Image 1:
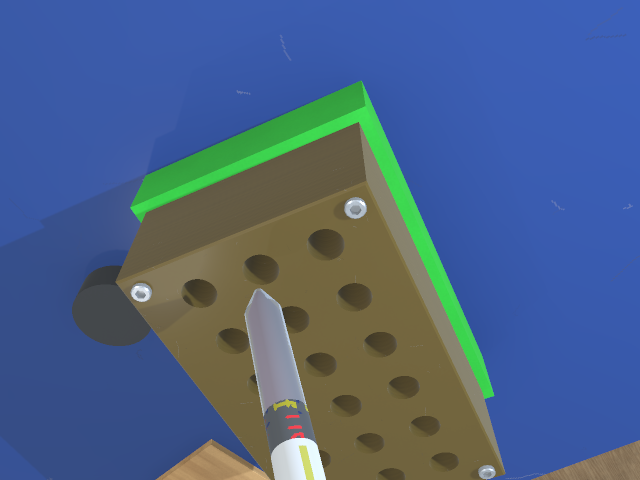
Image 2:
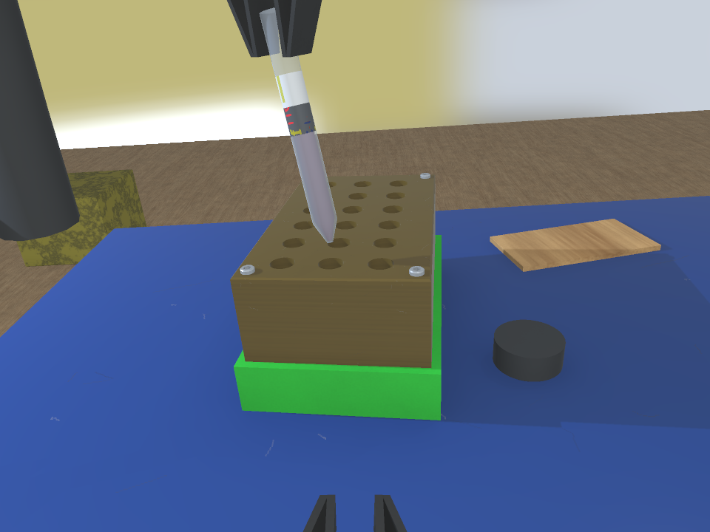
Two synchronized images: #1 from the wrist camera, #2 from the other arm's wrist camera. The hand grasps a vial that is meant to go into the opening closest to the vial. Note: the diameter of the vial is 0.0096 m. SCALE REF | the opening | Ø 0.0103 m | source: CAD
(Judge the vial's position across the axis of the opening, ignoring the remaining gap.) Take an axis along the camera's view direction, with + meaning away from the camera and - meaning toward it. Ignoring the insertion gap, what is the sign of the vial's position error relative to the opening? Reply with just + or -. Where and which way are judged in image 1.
+

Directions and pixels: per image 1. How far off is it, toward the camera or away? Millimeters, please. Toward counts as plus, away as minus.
-1 mm

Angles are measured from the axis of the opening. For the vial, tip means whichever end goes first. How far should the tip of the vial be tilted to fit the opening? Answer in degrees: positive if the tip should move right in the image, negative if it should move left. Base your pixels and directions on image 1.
+13°

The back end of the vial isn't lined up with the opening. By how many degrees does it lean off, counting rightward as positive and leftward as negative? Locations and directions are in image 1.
+13°

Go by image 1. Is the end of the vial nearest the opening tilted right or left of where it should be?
left
